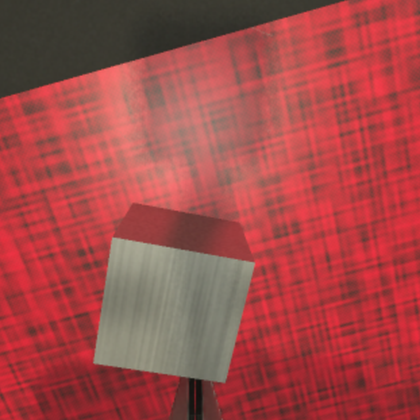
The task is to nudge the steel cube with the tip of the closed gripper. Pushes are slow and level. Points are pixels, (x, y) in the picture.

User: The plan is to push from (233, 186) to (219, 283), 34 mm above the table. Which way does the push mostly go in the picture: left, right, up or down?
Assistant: down

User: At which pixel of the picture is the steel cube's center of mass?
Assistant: (175, 284)

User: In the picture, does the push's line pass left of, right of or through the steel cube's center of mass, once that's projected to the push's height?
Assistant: Right of it

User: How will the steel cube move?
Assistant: It slides, and turns clockwise by about 20° (seen from above).
